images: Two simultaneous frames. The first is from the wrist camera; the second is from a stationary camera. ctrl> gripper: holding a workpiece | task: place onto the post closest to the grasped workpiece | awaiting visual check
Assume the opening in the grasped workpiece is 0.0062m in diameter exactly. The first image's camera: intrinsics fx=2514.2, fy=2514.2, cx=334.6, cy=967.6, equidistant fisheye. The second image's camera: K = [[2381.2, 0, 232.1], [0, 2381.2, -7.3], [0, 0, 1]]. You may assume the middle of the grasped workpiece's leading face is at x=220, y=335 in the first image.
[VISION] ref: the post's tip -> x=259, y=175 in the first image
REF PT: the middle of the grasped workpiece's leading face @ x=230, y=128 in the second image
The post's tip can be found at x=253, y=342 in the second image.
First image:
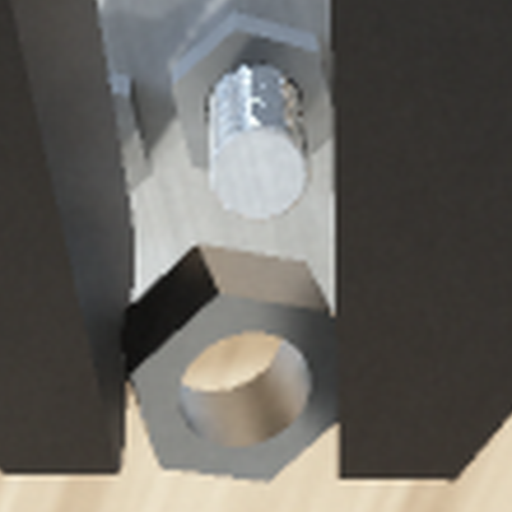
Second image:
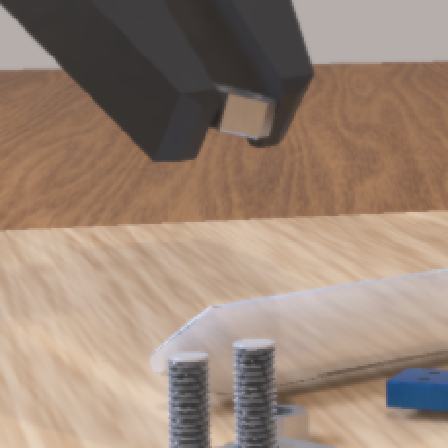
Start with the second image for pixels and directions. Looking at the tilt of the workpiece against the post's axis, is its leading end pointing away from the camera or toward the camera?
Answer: away
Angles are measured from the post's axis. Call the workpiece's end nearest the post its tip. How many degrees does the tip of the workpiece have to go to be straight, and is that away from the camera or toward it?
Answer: 2°, toward the camera
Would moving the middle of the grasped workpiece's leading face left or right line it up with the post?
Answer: right
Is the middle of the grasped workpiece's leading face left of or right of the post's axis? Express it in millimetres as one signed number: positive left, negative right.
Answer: 2.6
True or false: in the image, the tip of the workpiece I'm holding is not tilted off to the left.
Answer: False
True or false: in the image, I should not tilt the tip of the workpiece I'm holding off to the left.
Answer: True
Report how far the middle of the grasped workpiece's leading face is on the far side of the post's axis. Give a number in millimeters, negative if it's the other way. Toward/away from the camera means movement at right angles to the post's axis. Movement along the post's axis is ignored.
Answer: -0.5
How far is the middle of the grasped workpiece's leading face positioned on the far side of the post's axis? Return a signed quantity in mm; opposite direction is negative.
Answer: -0.5
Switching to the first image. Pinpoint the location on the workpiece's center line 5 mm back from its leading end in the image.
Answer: x=244, y=389
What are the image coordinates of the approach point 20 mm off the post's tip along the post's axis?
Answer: x=268, y=288
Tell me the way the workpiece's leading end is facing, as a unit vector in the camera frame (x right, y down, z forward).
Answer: [-0.26, -0.70, 0.67]
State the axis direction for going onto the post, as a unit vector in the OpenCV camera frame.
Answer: [-0.05, -0.58, 0.82]
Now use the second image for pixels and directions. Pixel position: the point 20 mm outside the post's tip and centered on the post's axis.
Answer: x=250, y=195
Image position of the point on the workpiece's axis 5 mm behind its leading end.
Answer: x=239, y=93
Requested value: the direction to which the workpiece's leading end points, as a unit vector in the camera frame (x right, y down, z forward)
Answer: [-0.25, 0.96, 0.07]
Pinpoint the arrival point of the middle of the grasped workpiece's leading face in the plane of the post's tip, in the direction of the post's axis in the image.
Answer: x=234, y=343
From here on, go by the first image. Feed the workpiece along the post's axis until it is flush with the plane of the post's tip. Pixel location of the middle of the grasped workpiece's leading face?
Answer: x=216, y=160
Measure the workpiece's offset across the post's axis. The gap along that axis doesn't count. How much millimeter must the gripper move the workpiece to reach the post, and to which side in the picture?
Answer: 2.5 mm to the right
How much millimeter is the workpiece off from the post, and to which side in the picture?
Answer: 2.5 mm to the left
